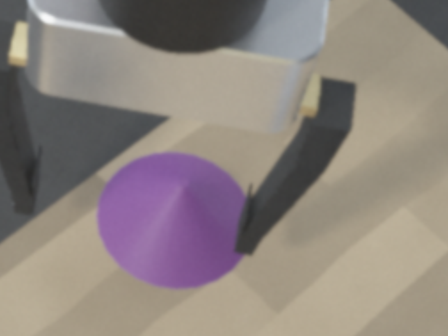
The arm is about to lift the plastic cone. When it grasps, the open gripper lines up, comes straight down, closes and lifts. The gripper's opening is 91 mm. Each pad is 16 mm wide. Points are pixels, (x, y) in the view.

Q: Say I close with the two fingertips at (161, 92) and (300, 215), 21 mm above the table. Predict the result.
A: The fingers miss it, and close on air.
